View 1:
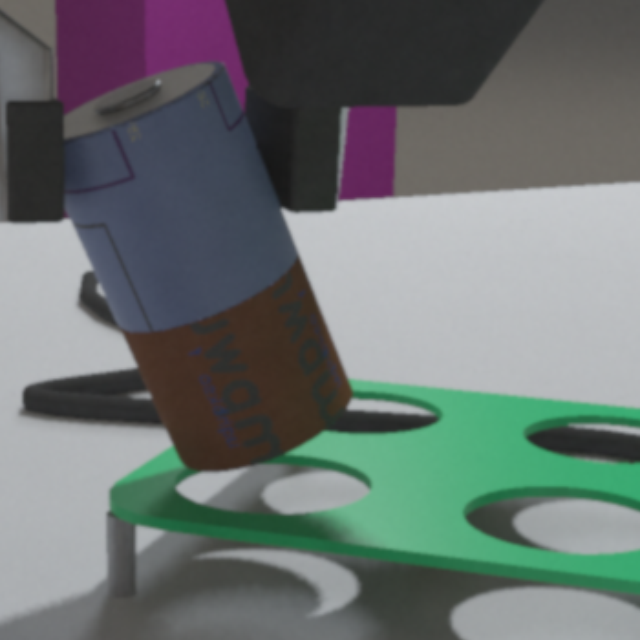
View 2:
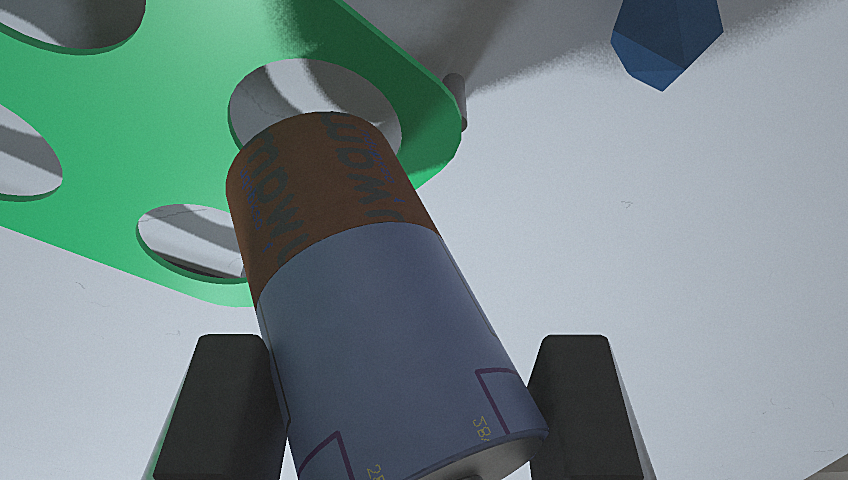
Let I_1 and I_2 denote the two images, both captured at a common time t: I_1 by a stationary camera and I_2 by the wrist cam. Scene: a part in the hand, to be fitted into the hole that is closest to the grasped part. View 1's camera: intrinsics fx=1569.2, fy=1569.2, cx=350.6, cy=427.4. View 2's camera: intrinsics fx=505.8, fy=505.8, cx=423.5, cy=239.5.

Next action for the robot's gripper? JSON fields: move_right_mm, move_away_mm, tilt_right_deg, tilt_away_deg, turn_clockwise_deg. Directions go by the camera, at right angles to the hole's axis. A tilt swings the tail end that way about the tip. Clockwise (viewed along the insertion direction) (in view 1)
{"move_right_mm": 1.5, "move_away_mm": -2.7, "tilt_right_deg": 22, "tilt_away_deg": 9, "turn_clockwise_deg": 0}
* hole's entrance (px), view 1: [273, 481]
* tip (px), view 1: [266, 423]
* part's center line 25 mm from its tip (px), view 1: [212, 298]
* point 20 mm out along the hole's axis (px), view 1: [275, 371]
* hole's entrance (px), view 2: [316, 135]
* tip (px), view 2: [313, 180]
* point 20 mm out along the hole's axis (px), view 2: [301, 208]
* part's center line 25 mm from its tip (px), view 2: [353, 279]
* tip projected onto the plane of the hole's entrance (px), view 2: [320, 146]
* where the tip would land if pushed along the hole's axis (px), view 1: [265, 477]
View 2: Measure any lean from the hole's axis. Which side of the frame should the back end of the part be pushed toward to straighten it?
Left
